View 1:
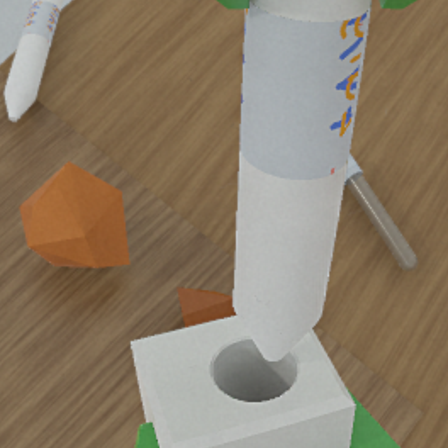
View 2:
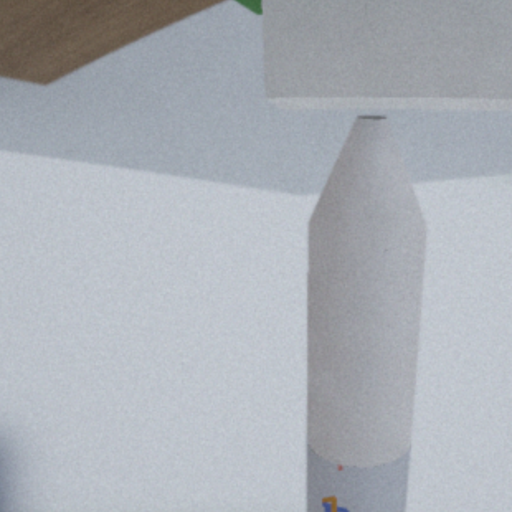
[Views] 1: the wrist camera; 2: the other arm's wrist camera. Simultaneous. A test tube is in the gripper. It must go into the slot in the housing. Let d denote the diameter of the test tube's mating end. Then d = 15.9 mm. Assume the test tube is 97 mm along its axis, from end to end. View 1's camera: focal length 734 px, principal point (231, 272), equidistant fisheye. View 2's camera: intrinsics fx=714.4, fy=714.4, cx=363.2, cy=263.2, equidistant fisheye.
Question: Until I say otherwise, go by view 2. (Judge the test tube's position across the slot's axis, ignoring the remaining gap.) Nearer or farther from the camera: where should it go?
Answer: farther

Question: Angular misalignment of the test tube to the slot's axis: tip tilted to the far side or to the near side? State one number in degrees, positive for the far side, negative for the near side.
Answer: 6

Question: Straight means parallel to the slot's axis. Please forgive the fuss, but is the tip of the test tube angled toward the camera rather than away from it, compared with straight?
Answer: No

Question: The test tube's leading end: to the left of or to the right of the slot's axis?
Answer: Left

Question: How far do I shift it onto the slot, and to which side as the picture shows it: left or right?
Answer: 3.4 mm to the right

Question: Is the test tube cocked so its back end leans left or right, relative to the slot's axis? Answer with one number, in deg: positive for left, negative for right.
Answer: 2

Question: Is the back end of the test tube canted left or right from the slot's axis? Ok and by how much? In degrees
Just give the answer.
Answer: 2 deg left

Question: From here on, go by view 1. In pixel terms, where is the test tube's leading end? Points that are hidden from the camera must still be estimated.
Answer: (272, 353)

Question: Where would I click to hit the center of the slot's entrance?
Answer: (254, 367)

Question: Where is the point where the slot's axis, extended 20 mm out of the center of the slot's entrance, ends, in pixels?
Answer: (253, 291)

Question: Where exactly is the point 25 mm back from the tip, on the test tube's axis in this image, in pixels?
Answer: (283, 259)

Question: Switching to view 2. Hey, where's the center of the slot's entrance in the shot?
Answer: (398, 88)

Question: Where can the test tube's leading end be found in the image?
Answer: (371, 117)

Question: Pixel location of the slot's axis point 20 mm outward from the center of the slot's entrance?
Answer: (395, 232)

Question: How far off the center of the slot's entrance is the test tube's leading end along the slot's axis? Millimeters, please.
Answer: 3.6 mm

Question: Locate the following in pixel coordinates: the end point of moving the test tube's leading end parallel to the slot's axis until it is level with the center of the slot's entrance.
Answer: (372, 89)

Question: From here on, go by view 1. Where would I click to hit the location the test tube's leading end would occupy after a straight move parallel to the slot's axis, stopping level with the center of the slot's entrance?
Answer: (272, 366)

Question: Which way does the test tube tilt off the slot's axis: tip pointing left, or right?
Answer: Left

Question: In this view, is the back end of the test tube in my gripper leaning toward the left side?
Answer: No
